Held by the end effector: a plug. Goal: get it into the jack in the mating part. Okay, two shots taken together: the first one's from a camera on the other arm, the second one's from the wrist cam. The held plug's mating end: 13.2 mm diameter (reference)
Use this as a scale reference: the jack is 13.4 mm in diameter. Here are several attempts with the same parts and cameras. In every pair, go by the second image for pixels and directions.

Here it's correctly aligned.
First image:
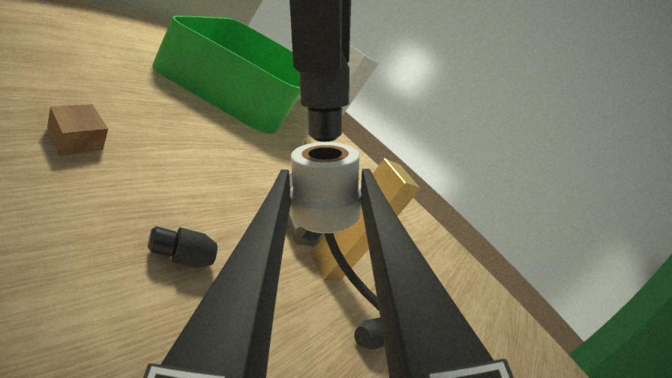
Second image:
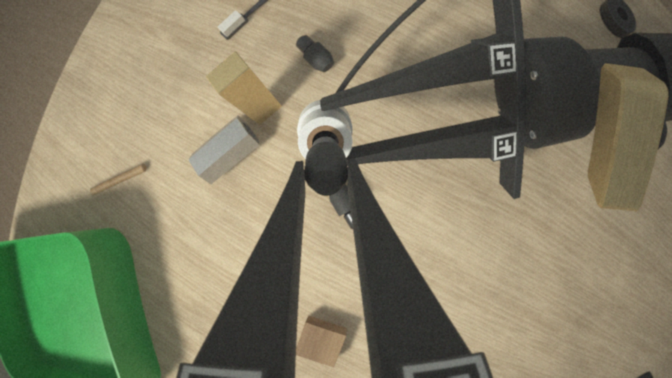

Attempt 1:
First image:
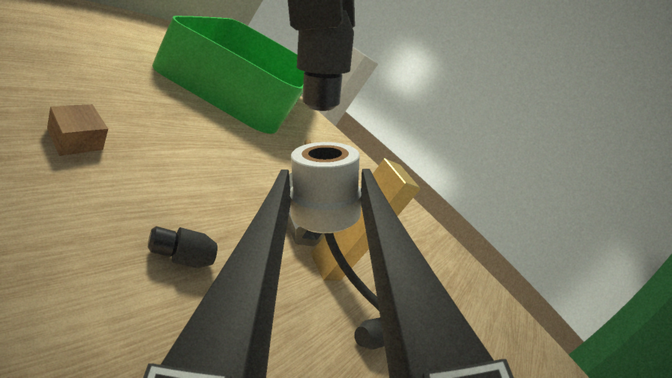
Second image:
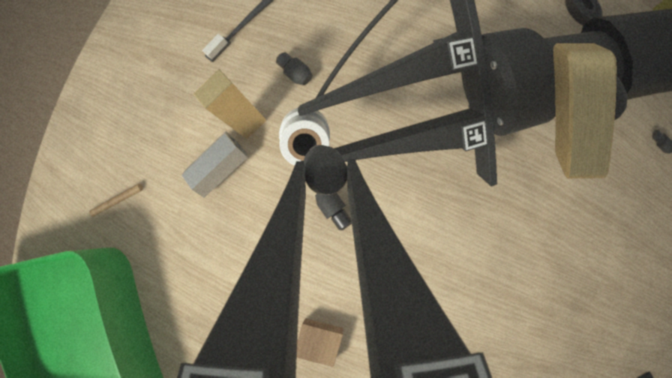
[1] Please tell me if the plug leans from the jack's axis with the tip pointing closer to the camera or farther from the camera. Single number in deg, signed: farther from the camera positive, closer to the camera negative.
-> 5

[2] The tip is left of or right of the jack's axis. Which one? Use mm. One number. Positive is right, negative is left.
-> 7.5

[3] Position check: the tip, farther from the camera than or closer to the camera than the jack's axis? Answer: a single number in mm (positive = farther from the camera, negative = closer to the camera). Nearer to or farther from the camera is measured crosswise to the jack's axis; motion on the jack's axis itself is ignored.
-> -0.6

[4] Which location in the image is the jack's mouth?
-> (304, 144)

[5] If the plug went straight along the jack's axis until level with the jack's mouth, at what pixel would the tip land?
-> (318, 143)

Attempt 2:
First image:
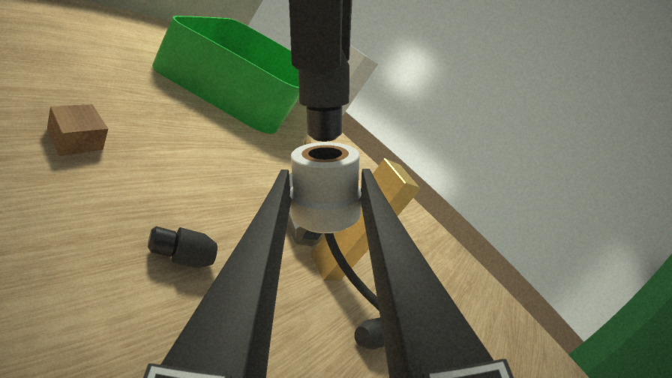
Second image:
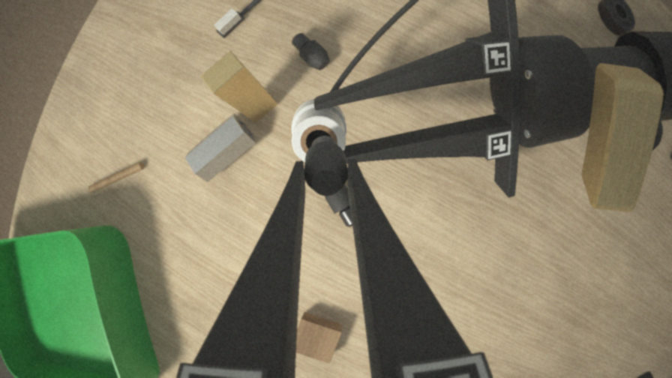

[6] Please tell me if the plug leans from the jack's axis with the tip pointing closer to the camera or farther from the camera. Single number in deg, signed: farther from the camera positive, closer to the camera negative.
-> 0

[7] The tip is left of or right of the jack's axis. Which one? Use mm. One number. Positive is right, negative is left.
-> 2.8

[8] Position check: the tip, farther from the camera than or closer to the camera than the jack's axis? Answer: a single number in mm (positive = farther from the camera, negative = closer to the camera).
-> -0.6

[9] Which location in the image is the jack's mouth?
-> (318, 141)

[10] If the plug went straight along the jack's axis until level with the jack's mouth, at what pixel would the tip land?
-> (324, 140)

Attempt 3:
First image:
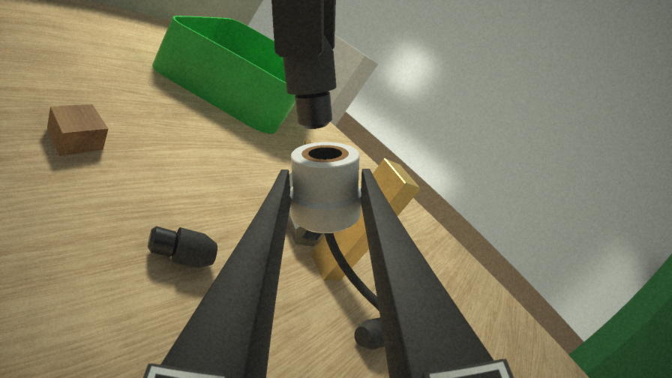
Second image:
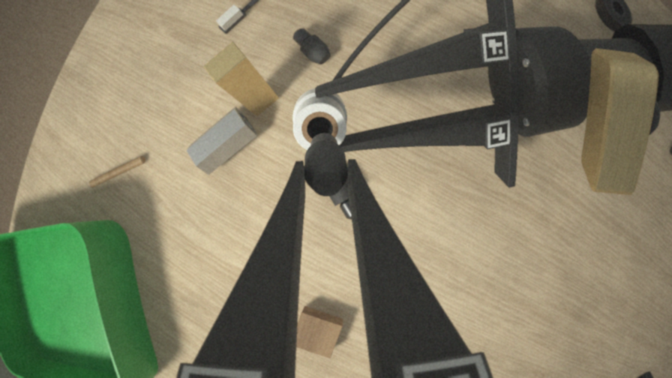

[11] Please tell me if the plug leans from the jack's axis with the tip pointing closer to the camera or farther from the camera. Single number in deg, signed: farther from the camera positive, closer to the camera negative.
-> -5

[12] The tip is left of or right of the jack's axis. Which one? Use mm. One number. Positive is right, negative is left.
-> 2.1

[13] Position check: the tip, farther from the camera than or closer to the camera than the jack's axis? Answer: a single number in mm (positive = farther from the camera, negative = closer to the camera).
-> 3.1

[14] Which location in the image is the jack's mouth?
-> (319, 129)

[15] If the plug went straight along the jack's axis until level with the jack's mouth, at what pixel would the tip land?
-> (323, 134)

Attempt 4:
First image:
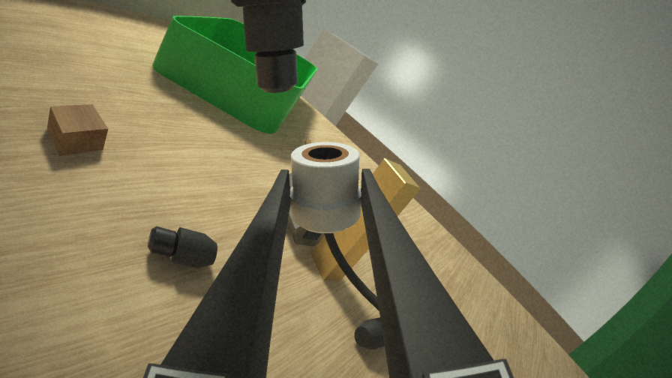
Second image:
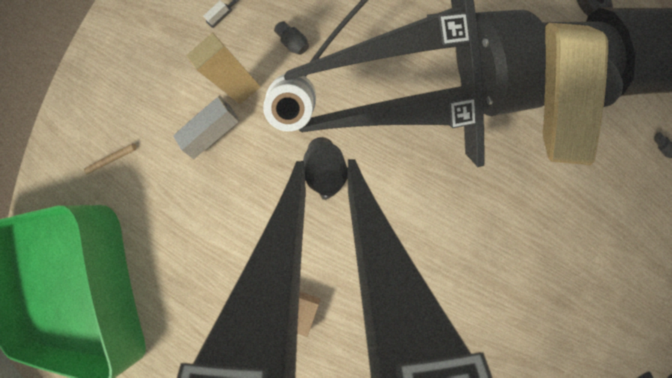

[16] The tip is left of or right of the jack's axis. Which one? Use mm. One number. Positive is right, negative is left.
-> 19.7

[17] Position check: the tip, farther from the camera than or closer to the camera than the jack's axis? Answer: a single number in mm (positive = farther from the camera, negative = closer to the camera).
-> 8.2

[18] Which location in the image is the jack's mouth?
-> (287, 108)

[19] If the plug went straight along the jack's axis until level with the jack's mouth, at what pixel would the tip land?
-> (320, 127)

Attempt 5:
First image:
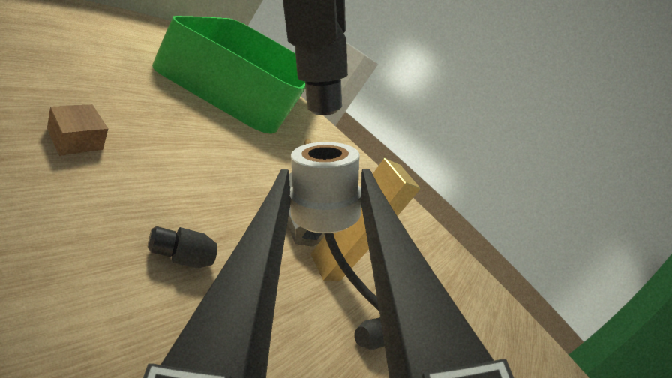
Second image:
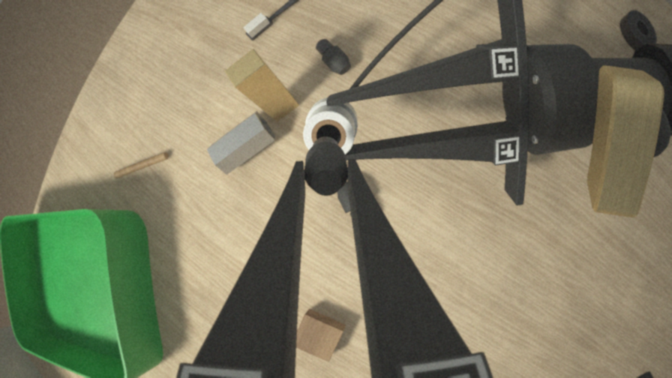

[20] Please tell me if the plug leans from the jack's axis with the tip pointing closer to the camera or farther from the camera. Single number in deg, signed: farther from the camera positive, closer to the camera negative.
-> 0

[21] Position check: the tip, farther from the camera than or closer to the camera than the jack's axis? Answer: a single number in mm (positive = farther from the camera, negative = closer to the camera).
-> -0.1

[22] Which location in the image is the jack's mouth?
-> (328, 136)

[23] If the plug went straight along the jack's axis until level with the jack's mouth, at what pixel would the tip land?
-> (328, 136)
